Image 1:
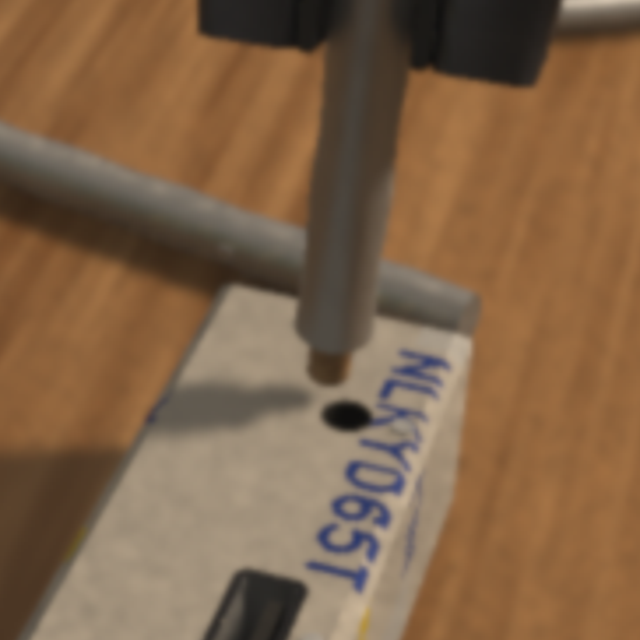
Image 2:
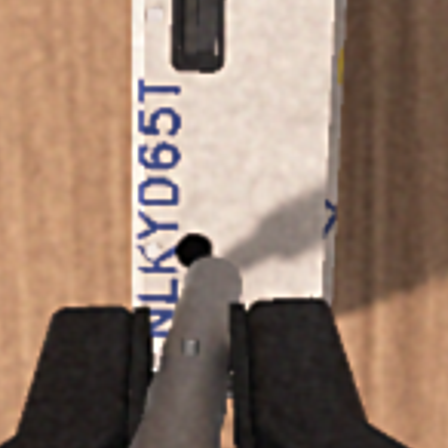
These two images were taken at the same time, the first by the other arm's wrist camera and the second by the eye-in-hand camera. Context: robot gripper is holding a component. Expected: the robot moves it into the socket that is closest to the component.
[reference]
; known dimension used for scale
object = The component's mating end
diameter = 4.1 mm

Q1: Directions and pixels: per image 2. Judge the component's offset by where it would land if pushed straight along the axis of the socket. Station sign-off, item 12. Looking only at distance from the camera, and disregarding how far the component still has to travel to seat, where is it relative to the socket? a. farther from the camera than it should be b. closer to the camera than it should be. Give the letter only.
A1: a
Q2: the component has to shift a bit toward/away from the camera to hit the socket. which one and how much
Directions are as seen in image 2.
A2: toward, 2.3 mm
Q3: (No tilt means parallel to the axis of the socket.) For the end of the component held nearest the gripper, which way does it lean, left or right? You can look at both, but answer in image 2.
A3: left
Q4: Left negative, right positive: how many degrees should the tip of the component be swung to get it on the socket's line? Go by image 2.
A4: -3°
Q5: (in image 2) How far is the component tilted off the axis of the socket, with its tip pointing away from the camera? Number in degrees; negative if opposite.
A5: 5
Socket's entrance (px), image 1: x=346, y=416
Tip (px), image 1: x=328, y=372
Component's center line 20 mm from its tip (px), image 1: x=349, y=206
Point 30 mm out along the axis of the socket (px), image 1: x=371, y=141
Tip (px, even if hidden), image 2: x=214, y=275
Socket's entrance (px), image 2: x=194, y=251
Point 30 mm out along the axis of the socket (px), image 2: x=191, y=331
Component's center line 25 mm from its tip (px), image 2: x=203, y=326
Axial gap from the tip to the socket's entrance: 2.7 mm
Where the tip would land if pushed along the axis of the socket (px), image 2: x=214, y=268
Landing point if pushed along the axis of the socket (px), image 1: x=326, y=395
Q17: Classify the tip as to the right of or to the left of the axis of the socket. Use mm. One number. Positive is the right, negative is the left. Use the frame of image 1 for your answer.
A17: -2.1
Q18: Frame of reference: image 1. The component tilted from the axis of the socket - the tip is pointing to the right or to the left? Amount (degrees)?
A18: 2° left
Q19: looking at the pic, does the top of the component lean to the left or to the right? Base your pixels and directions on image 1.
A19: right
